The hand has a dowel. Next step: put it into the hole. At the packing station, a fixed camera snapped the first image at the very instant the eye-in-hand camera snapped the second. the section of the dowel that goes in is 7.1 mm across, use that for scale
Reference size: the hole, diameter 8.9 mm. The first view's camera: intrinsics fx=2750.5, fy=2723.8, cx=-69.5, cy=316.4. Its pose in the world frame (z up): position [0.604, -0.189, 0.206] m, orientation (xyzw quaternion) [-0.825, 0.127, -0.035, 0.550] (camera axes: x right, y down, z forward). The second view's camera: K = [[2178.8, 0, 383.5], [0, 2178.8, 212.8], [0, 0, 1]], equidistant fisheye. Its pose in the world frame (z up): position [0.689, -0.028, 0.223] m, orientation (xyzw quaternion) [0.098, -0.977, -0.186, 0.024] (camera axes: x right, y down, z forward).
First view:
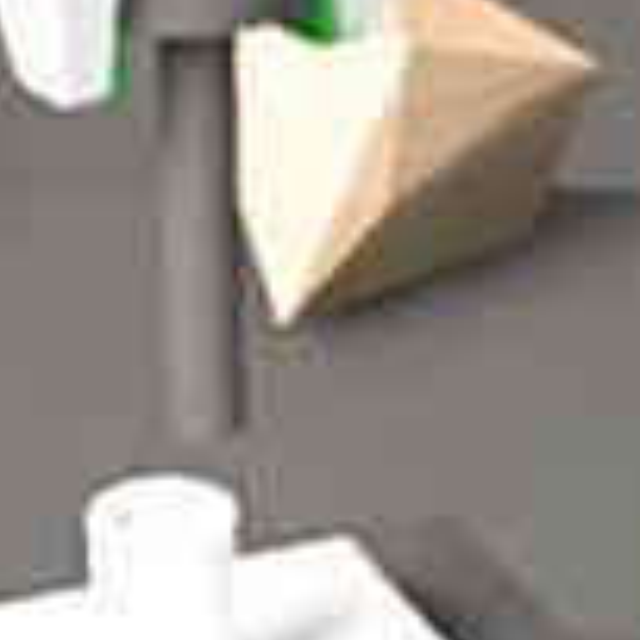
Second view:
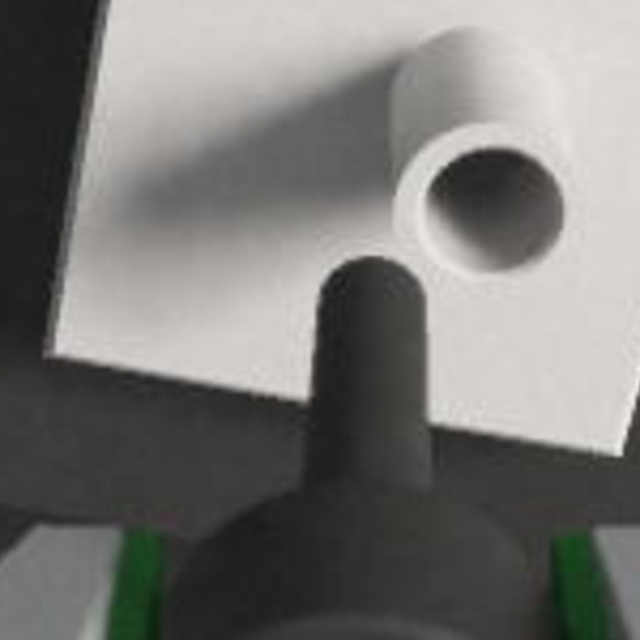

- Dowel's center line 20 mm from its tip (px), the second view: (366, 452)
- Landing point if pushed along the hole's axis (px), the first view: (211, 474)

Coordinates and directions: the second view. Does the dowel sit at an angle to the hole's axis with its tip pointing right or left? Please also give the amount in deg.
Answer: 1.1° right

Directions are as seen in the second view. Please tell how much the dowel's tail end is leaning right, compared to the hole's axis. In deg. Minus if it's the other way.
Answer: -1.1
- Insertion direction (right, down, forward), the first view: [0.08, 0.92, 0.39]
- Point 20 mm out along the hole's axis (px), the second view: (509, 343)
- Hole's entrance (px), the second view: (490, 214)
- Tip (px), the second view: (372, 306)
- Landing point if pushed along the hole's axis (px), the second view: (371, 275)

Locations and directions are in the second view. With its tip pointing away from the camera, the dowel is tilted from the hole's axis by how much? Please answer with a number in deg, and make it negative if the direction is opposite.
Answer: 0.0
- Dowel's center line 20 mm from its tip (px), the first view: (203, 223)
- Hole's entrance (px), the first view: (161, 513)

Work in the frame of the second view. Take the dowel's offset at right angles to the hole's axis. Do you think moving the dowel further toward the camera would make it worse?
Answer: No

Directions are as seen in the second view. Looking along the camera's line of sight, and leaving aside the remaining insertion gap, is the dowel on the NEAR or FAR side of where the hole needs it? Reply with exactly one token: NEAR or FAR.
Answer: FAR
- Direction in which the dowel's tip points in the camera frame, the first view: [0.06, 0.92, 0.38]
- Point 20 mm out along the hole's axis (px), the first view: (150, 312)
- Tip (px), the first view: (208, 424)
